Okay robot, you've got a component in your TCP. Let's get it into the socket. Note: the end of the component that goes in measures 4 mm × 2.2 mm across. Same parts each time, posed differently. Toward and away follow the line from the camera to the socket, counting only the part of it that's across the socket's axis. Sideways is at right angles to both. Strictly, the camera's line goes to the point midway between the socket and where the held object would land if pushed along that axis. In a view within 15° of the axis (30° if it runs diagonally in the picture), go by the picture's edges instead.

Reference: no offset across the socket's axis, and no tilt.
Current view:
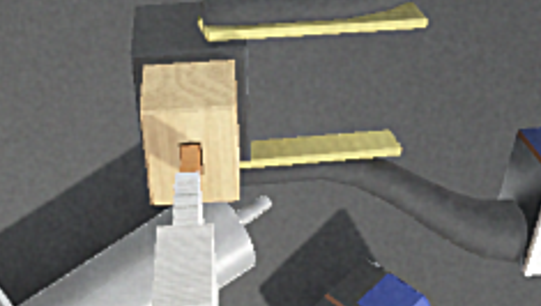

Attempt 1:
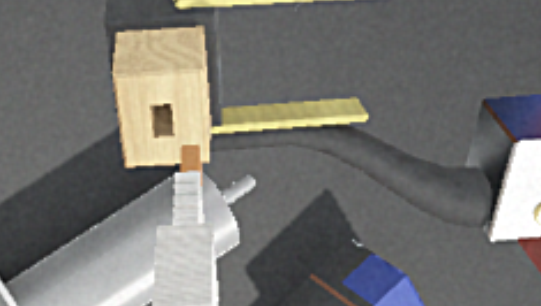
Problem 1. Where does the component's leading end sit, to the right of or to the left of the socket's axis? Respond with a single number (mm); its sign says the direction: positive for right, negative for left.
3.9
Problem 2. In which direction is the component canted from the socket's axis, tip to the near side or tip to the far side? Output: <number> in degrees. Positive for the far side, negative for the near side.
0

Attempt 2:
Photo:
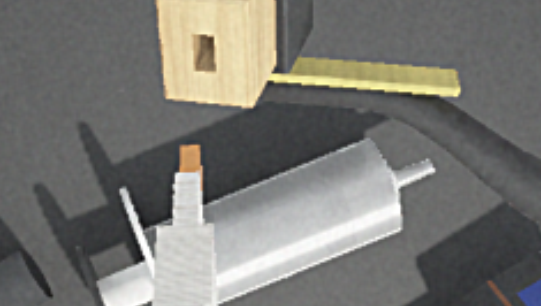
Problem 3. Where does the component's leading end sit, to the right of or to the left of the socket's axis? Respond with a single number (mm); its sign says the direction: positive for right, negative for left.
5.1
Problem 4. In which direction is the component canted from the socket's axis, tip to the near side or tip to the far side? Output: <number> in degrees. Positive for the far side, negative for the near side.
9

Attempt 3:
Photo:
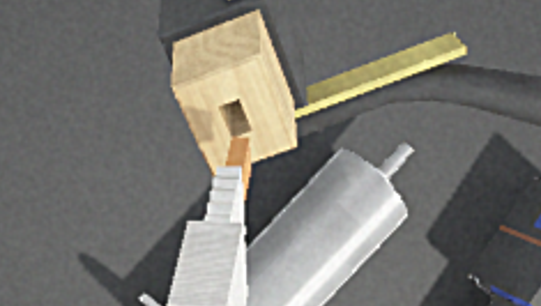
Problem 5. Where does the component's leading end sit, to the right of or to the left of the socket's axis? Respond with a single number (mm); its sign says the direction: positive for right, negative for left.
0.7
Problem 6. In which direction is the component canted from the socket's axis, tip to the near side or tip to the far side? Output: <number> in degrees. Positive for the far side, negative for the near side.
-2
